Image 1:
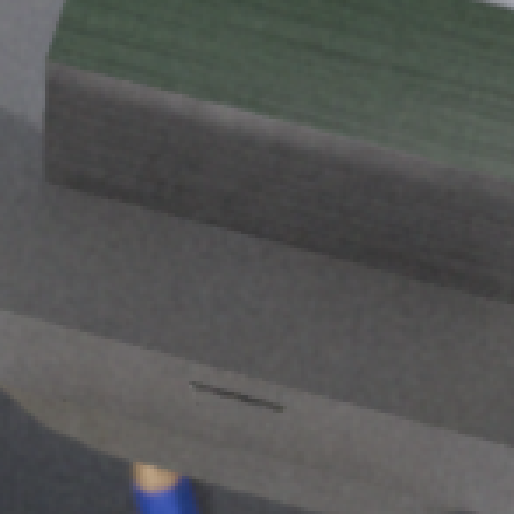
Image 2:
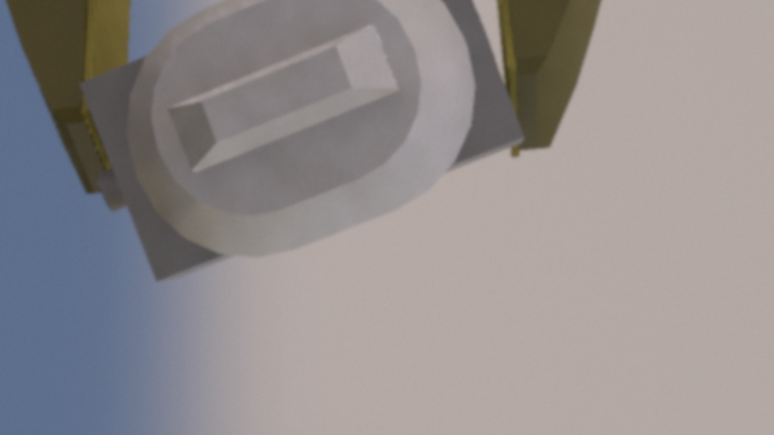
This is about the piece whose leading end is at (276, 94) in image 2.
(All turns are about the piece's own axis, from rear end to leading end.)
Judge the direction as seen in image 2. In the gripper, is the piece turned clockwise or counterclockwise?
counterclockwise
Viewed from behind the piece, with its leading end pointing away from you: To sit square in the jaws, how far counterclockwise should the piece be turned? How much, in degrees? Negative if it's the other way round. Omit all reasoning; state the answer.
16
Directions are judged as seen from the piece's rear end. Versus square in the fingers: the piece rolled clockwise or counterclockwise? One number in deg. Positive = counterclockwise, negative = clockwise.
-16
